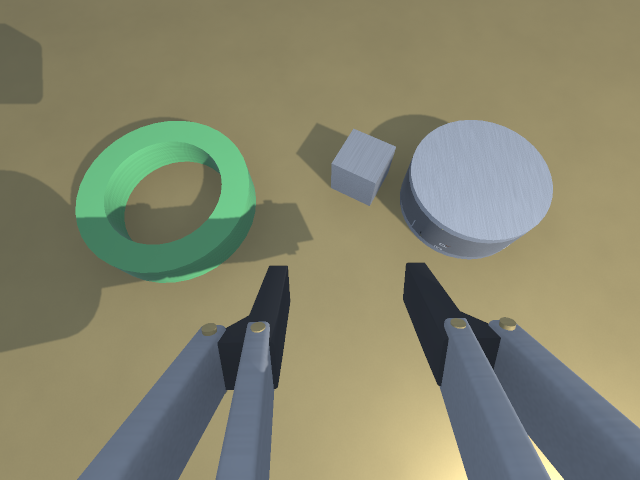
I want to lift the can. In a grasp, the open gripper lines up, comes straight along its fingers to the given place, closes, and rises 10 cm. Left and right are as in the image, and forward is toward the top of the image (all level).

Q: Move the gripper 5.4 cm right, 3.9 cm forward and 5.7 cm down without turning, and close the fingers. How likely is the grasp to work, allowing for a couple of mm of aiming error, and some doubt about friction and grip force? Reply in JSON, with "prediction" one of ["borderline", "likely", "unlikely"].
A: {"prediction": "unlikely"}
